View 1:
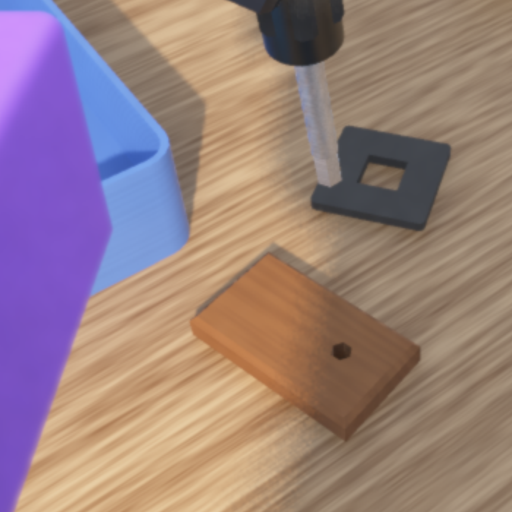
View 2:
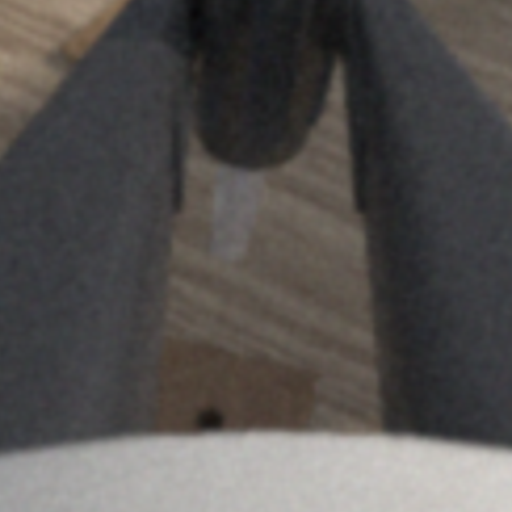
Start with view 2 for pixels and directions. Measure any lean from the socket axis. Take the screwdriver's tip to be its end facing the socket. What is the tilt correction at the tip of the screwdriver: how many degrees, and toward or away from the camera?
1.9° toward the camera
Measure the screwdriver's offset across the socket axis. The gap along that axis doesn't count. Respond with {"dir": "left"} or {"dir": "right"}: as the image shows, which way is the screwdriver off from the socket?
{"dir": "right"}
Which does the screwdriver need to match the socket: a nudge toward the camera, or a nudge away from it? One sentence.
It needs a nudge toward the camera.
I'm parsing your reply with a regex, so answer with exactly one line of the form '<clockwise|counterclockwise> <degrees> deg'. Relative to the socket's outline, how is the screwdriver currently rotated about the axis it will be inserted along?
counterclockwise 14.5 deg
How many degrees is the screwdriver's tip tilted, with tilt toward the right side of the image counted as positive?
-5.4°
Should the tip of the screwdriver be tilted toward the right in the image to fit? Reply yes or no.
yes
